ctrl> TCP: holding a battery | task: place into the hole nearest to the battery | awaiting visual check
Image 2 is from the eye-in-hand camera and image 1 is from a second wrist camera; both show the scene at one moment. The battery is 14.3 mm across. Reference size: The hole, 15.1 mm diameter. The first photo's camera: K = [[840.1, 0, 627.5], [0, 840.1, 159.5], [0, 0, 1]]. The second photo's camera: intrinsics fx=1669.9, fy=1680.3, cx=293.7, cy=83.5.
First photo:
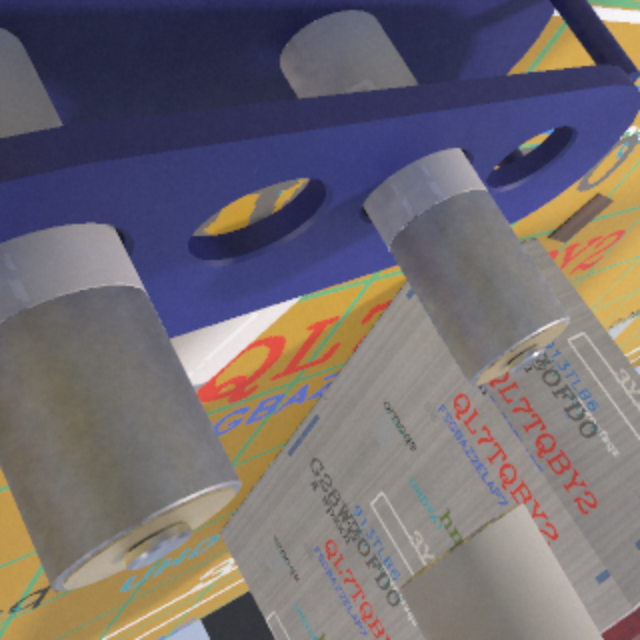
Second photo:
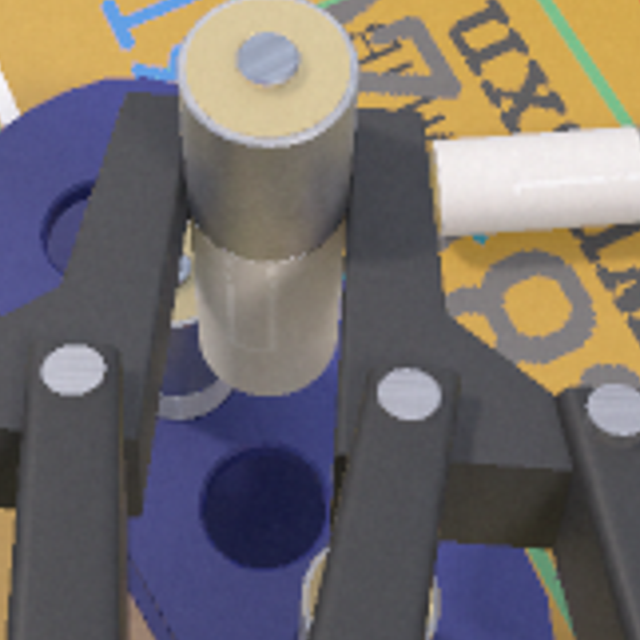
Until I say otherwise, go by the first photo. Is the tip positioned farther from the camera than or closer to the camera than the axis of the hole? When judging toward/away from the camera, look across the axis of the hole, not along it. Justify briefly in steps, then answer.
The first photo: tip at [461, 541], hole at [262, 223]
The second photo: tip at [268, 332], hole at [264, 504]
Let g be the gap along the axis, d the offset away from the first photo's camera, and s the offset to the right in the first photo
s ≈ 1.8 mm
In the first photo it looks 37.8 mm out along the axis: 0.92 g + 0.4 d = 37.8
In the second photo it looks 17.2 mm out along the axis: 0.33 g + 0.84 d + 0.44 s = 17.2
Solving: g = 39.3 mm, d = 4.1 mm
Answer: farther

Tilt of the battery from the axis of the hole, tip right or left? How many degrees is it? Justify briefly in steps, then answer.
Tip at [461, 541]
10 mm back along its center line: [512, 633]
If it were straight, that would be at [512, 633]
The difference has a component of 0.4 px left
At about 10.98 px/mm, that's 0.4 / 10.98 = 0.0 mm
Its tail end leans asin(0.0 / 10) = 0° that way
Answer: 0°
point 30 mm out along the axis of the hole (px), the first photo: [397, 466]
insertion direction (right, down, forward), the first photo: [-0.56, -0.79, 0.26]
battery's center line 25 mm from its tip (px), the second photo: [268, 217]
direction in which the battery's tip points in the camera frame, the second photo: [-0.01, 0.54, 0.84]
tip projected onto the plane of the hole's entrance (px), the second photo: [268, 468]
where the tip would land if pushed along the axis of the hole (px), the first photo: [285, 229]
